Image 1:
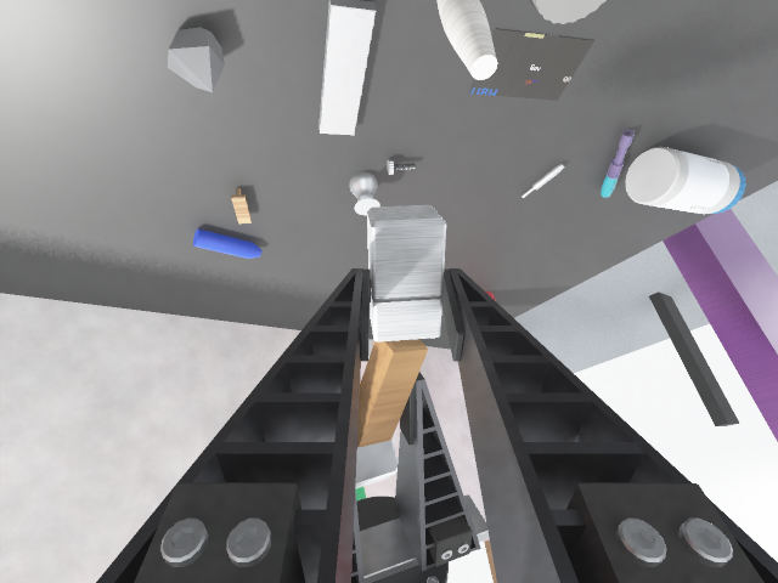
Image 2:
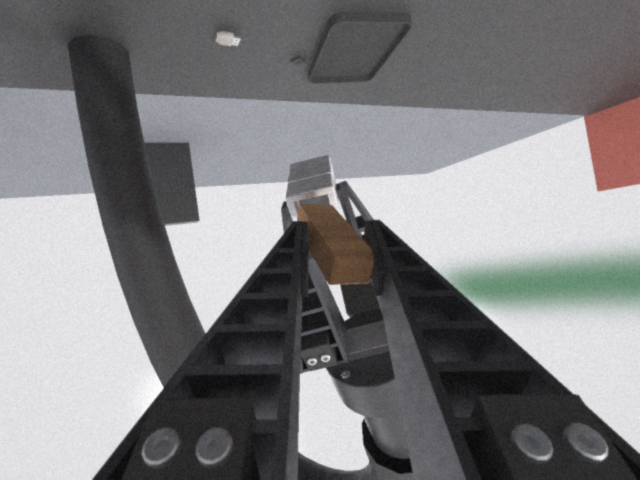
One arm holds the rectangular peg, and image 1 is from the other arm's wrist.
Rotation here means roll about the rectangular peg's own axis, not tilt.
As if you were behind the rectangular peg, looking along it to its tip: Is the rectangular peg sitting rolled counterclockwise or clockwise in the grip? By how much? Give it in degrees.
clockwise, 10.3°
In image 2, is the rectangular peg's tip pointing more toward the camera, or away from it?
away
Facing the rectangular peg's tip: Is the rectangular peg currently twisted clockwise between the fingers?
no
